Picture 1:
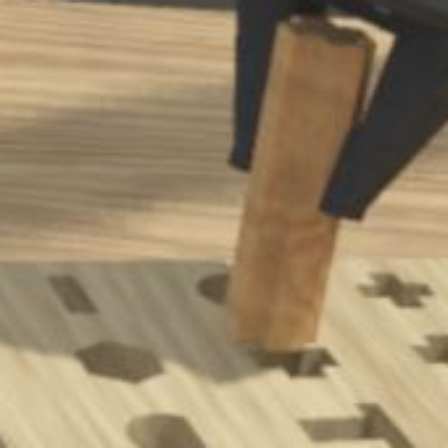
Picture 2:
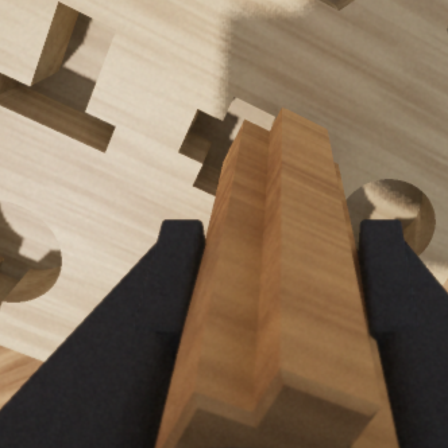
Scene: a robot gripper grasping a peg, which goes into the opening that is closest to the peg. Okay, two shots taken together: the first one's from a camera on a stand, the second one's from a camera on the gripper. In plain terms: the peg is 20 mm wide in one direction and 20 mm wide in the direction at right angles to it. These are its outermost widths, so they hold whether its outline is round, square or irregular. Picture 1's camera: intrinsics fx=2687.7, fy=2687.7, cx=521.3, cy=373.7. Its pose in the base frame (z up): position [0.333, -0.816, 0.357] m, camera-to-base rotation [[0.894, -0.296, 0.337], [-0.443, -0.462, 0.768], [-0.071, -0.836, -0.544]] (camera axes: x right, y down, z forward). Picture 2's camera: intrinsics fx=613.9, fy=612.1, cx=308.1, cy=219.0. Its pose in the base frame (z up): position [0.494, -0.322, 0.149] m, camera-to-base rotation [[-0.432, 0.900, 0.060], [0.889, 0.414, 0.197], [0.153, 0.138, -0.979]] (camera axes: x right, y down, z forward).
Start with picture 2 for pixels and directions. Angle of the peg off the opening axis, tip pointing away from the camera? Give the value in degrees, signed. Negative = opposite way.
-3

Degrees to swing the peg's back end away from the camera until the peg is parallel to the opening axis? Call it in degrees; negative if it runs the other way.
-3

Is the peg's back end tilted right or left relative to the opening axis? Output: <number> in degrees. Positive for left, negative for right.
-2

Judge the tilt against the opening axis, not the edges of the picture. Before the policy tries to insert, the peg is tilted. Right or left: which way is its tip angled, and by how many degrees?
Left, 2 degrees

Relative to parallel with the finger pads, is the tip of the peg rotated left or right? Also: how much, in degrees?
2° left

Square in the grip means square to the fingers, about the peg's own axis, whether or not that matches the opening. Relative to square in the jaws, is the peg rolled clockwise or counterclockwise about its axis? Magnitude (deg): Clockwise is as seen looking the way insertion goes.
28° clockwise
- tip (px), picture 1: (267, 335)
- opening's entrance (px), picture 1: (293, 357)
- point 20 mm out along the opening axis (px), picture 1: (308, 279)
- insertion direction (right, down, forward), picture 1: [-0.21, 0.89, 0.41]
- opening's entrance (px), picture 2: (235, 153)
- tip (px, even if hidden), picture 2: (281, 161)
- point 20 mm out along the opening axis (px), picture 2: (224, 190)
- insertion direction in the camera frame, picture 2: [-0.01, -0.41, 0.91]
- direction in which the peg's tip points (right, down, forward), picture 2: [-0.04, -0.45, 0.89]
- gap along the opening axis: 1.5 mm
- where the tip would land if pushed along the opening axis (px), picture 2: (281, 158)
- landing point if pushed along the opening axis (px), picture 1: (266, 341)

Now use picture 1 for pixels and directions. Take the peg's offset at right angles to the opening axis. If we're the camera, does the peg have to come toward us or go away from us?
toward us

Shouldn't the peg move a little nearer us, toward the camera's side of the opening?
Yes

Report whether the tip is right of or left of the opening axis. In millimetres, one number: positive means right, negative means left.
-6.7

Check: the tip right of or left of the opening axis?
left
